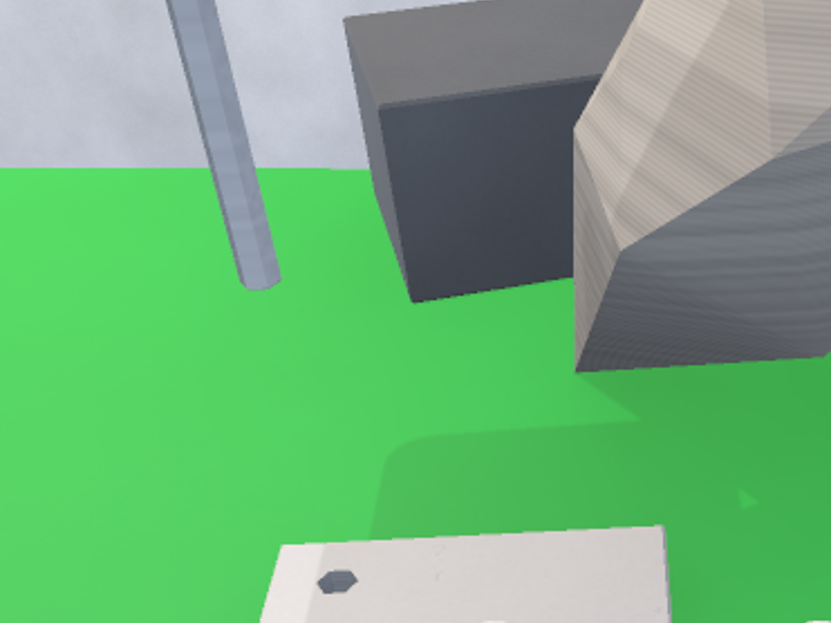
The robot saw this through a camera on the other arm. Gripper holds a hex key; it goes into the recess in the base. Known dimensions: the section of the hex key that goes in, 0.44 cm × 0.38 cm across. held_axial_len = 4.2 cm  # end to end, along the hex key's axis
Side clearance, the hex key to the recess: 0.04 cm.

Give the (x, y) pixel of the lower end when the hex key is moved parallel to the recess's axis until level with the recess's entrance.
(337, 581)
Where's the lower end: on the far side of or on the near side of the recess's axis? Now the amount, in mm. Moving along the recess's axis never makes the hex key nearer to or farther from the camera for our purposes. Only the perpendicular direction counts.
0.0 mm
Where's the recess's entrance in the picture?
(337, 581)
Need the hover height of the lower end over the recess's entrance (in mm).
38.9
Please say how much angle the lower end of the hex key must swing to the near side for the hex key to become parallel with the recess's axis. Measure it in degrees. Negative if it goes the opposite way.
0
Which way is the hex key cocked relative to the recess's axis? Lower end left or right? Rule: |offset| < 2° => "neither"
neither
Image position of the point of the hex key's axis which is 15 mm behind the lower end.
(223, 133)
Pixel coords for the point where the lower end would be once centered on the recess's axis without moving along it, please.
(261, 282)
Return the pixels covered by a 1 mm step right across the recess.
8.3
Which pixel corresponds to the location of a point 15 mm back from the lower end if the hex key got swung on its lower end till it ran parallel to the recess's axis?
(223, 133)
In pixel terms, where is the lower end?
(261, 282)
